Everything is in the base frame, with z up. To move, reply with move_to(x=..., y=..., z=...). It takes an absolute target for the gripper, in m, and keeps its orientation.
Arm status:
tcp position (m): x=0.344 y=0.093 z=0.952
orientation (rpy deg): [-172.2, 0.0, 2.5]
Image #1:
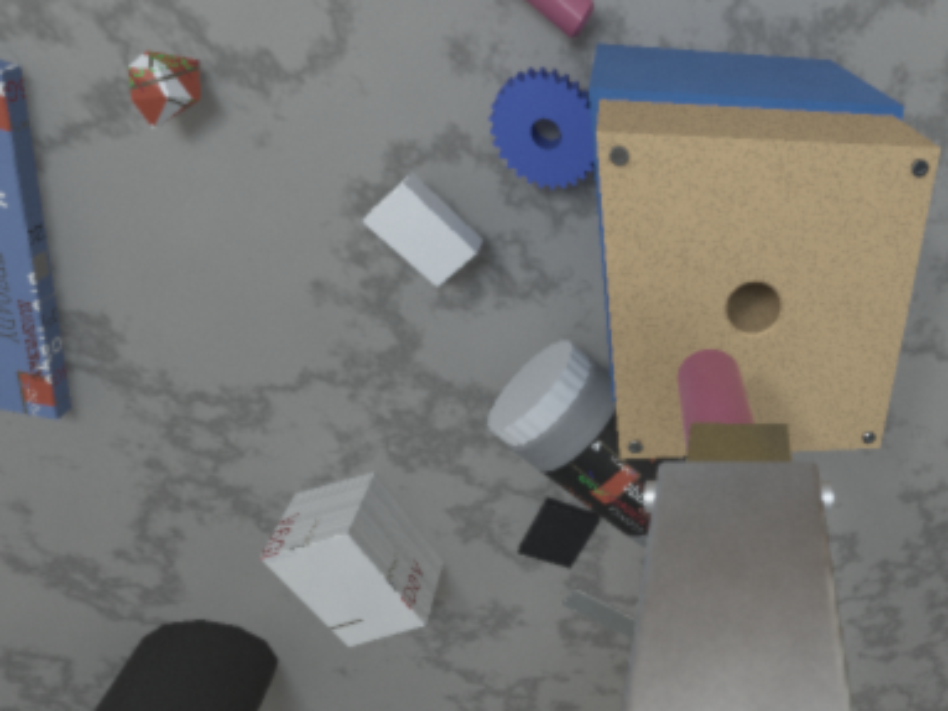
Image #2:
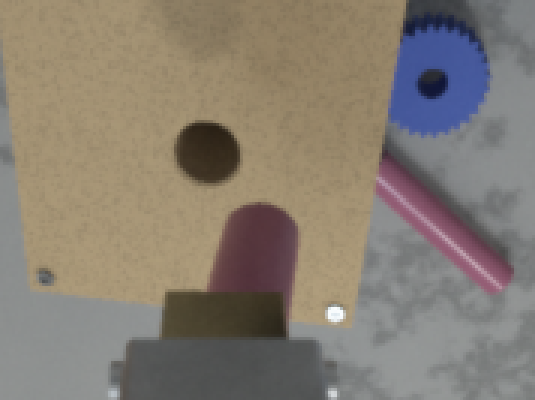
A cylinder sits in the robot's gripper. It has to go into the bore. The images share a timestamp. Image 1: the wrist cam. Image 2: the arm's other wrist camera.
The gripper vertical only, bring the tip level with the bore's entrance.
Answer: move_to(x=0.344, y=0.093, z=0.914)

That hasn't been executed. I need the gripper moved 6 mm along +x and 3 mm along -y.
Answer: move_to(x=0.350, y=0.090, z=0.952)
